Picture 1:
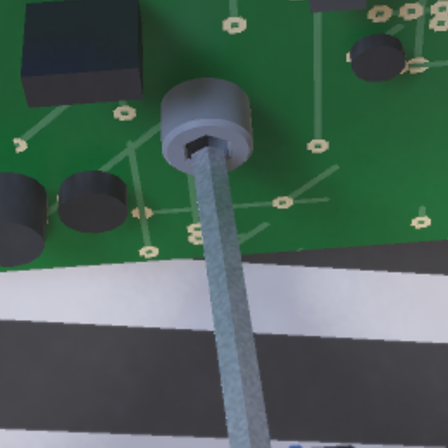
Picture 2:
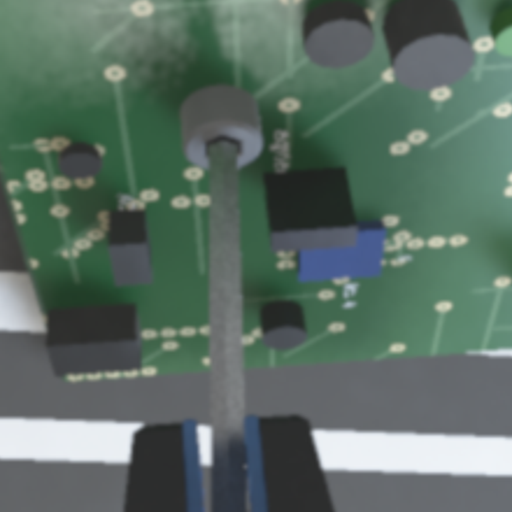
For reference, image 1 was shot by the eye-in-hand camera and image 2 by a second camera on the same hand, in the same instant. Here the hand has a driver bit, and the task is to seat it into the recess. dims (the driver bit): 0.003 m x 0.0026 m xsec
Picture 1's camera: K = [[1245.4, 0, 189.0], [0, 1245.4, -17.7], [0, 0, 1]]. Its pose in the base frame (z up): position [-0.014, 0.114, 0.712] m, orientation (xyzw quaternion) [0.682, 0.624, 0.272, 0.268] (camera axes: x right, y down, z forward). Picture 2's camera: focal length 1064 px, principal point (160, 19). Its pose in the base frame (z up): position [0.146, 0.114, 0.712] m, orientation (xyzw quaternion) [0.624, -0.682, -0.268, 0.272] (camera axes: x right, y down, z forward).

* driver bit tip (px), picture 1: (208, 156)
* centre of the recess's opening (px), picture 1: (207, 151)
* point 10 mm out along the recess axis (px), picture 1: (214, 258)
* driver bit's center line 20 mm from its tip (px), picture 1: (239, 376)
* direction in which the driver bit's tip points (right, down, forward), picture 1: [-0.10, -0.65, 0.76]
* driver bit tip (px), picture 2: (223, 148)
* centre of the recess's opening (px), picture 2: (222, 149)
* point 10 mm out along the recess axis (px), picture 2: (231, 240)
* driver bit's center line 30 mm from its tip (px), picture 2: (228, 485)
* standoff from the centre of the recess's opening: 0.3 mm
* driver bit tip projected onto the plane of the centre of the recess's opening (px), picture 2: (222, 146)
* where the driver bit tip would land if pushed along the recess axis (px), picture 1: (207, 154)
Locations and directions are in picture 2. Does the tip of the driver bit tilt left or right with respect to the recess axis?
right
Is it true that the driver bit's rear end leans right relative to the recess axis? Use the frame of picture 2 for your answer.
no
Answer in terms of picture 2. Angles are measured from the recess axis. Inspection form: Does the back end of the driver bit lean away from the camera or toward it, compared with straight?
The back end leans 4° away from the camera.
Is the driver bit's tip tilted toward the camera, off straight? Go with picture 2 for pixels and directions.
Yes.
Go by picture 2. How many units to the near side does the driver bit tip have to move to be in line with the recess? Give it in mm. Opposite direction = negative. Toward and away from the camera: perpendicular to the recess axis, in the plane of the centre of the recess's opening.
-0.4
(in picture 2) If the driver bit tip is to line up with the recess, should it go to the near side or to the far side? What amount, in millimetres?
far side, 0.4 mm
